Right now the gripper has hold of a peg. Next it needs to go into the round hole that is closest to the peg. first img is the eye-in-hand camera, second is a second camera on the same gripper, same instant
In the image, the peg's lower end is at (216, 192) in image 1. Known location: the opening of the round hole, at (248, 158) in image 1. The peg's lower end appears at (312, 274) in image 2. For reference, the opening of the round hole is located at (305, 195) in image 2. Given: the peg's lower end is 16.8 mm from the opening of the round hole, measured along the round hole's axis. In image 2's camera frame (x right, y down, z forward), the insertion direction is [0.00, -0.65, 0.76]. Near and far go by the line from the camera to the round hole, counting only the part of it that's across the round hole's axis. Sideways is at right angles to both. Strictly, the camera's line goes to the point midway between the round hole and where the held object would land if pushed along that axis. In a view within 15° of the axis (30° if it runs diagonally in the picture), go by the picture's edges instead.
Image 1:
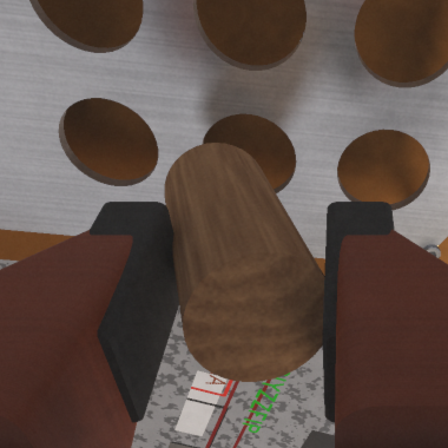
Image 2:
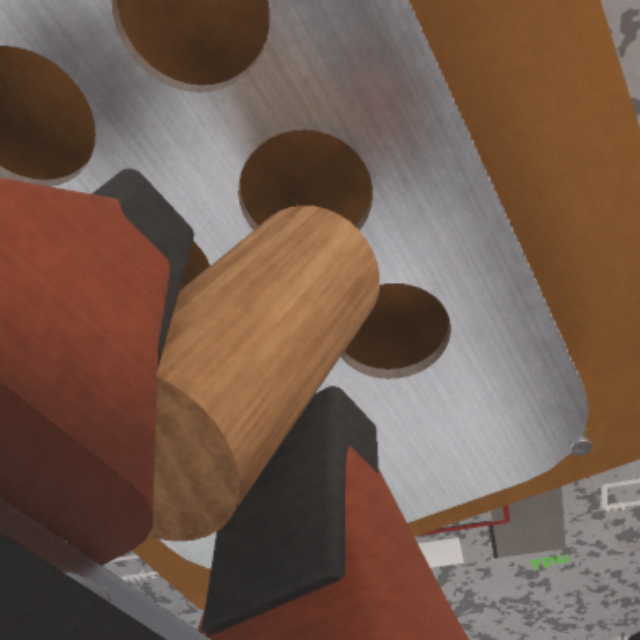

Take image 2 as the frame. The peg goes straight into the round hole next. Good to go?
No. Tilt the peg's back end 19° right and 8° away from the camera, pivoting on its tip. Shift the peg 1.8 mm left and 4.3 mm towards the camera. Then push it straight in.
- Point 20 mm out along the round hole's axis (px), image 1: (236, 206)
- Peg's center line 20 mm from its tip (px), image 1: (230, 231)
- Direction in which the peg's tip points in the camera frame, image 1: [-0.30, -0.48, 0.82]
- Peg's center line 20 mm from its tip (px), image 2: (260, 331)
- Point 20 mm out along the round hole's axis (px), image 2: (301, 259)
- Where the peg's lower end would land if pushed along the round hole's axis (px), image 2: (315, 220)
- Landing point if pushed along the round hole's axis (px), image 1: (228, 153)
